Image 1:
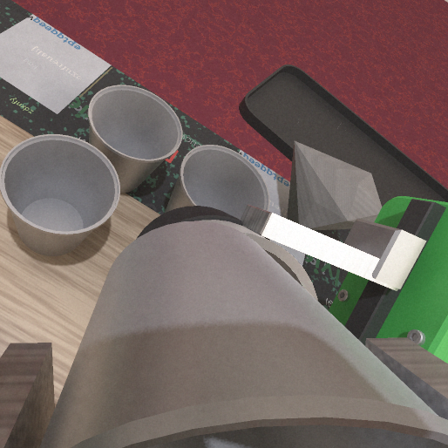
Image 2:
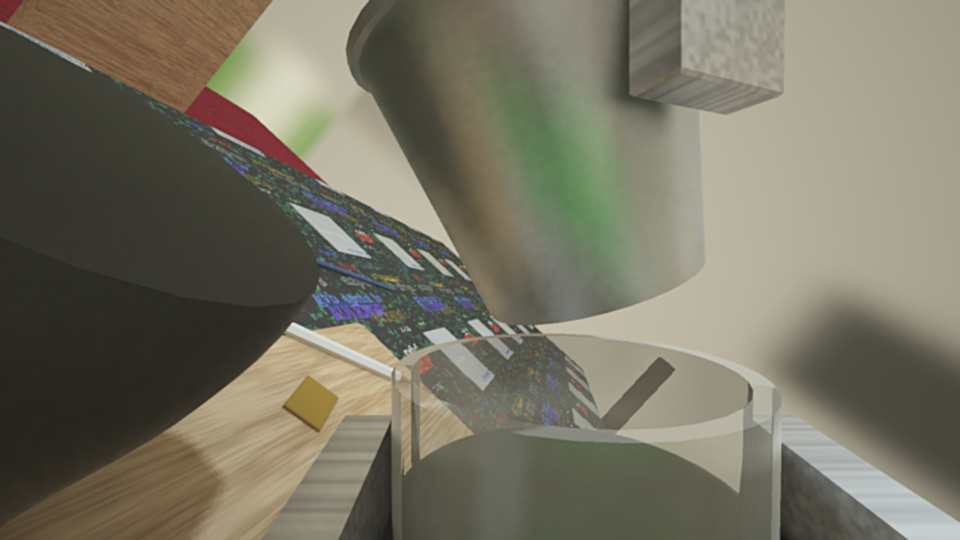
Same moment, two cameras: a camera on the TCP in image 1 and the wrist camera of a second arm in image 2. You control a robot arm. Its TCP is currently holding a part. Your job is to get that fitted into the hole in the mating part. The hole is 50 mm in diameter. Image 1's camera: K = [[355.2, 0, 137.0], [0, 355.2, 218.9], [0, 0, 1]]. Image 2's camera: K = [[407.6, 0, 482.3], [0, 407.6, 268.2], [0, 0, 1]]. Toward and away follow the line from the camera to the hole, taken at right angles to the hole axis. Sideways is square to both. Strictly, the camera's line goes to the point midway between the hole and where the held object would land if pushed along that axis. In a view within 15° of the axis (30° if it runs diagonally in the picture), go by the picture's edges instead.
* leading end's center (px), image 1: (188, 295)
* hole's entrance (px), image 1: (225, 325)
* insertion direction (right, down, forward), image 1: [-0.02, -0.15, 0.99]
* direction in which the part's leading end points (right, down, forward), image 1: [-0.02, -0.47, 0.88]
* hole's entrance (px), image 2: (568, 364)
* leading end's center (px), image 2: (589, 281)
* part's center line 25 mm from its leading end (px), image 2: (554, 161)
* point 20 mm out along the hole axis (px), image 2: (568, 240)
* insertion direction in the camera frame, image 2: [0.00, 1.00, 0.02]
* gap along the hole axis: 12.4 mm
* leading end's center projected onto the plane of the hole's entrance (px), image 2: (589, 342)
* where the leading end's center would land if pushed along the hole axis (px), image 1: (181, 279)

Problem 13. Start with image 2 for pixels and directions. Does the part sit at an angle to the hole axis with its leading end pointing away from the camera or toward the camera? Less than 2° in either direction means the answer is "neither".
away

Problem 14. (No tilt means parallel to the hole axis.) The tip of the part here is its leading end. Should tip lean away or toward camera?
toward

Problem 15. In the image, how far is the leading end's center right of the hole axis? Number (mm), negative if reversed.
3.7

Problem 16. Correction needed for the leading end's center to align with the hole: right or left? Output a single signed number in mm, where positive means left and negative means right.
3.7

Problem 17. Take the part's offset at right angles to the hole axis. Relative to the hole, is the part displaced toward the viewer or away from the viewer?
Away from the viewer

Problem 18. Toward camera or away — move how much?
18.7 mm toward the camera.

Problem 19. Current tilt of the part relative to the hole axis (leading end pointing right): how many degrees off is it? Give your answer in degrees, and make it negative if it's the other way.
15.9

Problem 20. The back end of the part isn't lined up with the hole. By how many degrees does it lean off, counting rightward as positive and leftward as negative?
-15.9°

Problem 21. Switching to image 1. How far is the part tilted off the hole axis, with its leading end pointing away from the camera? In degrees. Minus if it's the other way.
-17.3

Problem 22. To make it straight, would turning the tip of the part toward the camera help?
No

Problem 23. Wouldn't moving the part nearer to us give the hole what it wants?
No
